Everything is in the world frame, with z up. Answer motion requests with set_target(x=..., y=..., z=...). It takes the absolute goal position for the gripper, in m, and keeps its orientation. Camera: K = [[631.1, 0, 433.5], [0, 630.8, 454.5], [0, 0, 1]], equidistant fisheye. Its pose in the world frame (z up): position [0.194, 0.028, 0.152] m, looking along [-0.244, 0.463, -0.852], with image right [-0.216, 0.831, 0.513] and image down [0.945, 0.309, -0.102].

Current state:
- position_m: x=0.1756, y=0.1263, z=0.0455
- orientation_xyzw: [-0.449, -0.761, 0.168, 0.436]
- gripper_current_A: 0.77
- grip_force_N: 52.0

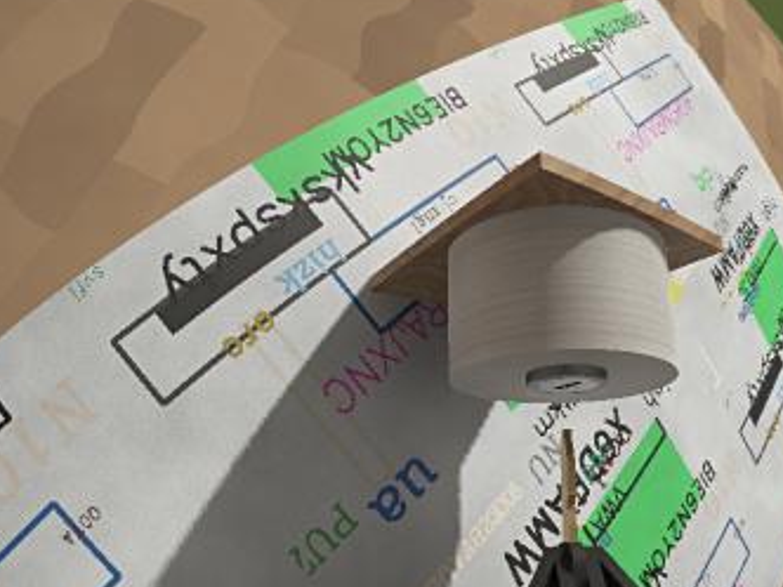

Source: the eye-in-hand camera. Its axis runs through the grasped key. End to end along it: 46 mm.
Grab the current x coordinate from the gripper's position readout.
0.1756 m
